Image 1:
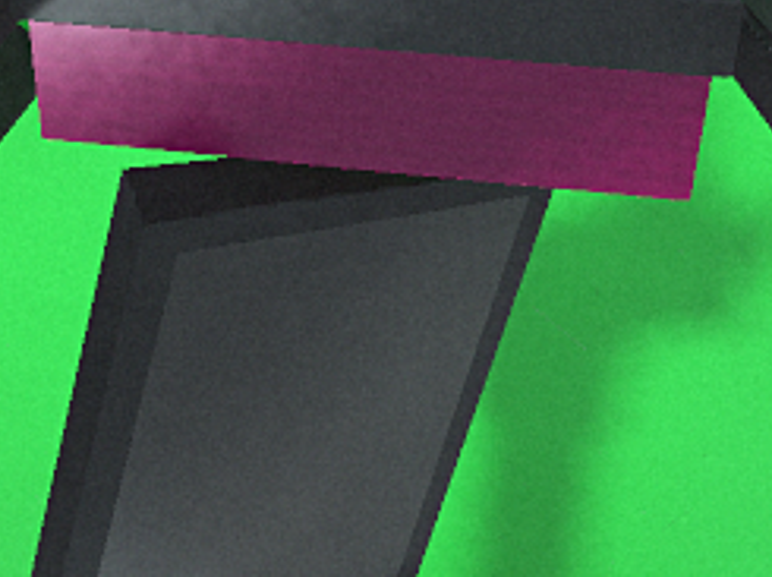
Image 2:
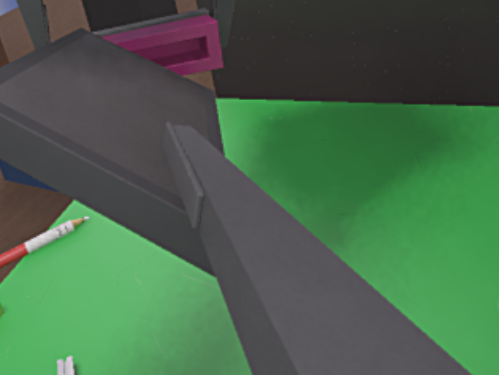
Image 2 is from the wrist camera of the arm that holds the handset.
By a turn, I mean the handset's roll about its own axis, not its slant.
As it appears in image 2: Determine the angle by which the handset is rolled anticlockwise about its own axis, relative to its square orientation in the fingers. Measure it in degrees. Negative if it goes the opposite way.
-20.5
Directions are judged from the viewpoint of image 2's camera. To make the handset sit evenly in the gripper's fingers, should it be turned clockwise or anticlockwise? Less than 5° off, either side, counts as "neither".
anticlockwise
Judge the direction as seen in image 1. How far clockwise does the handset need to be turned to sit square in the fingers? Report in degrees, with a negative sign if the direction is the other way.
+20.5
